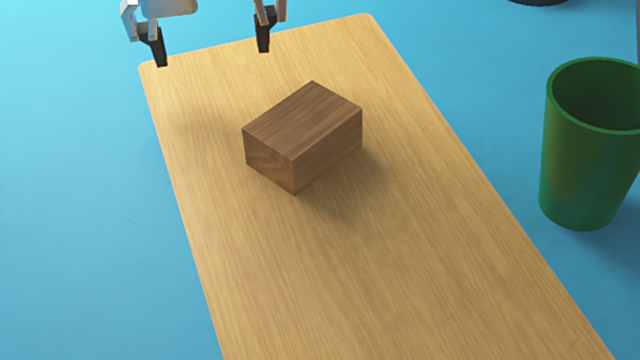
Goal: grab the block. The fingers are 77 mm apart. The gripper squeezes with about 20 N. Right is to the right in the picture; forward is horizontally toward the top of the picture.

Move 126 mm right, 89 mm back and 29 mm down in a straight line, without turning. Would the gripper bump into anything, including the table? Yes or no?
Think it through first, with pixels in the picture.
Path of the gripper's tip: [212, 54] to [365, 147]
Height above the table: 36 mm to 7 mm
After 110 mm, a finger hits the block at [268, 109].
Answer: Yes
